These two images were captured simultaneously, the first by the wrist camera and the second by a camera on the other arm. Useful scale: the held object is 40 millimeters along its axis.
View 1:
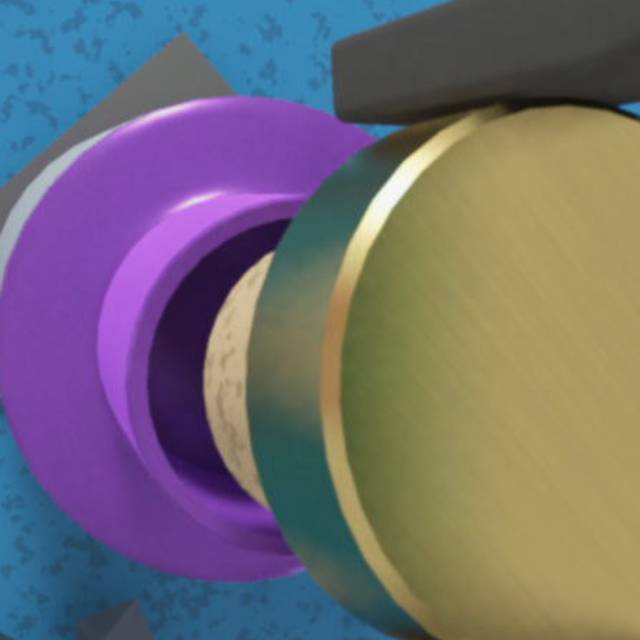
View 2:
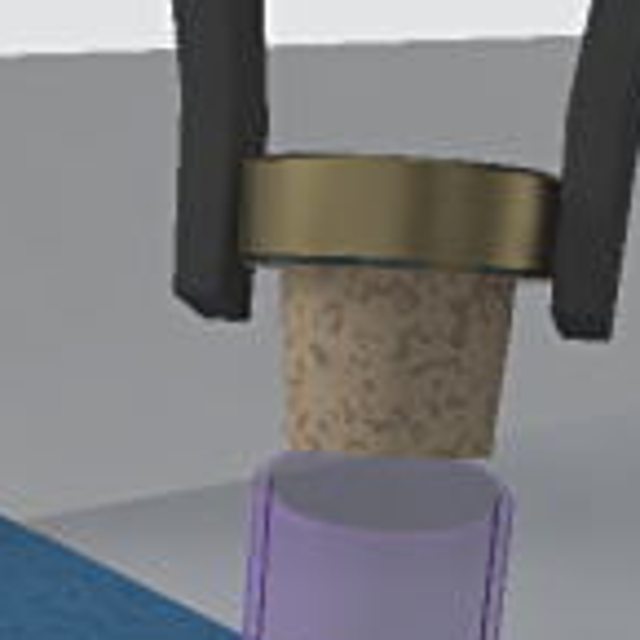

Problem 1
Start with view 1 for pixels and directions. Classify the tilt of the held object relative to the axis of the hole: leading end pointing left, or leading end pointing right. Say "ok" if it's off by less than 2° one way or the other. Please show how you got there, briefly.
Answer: Leading end at (339, 381)
30 mm back along its center line: (512, 383)
If it were straight, that would be at (416, 422)
The difference has a component of 101.2 px right
At about 11.65 px/mm, that's 101.2 / 11.65 = 8.7 mm
Its rear end leans asin(8.7 / 30) = 17° that way, so its leading end points left
Final answer: Left
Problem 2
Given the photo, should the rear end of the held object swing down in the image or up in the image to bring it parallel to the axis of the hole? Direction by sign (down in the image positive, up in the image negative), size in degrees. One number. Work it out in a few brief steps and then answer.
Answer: Leading end at (339, 381)
30 mm back along its center line: (512, 383)
If it were straight, that would be at (416, 422)
The difference has a component of 33.1 px up in the image
At about 12.07 px/mm, that's 33.1 / 12.07 = 2.7 mm
Its rear end leans asin(2.7 / 30) = 5° that way, so its leading end points down in the image
Final answer: +5
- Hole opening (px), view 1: (310, 379)
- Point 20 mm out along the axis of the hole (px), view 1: (353, 403)
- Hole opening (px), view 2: (384, 486)
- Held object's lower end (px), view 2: (388, 452)
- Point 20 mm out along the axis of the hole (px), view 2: (396, 352)
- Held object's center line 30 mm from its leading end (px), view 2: (400, 239)
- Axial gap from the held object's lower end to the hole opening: 4.6 mm
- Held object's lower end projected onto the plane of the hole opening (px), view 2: (386, 481)
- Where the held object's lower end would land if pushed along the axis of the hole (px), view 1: (329, 376)
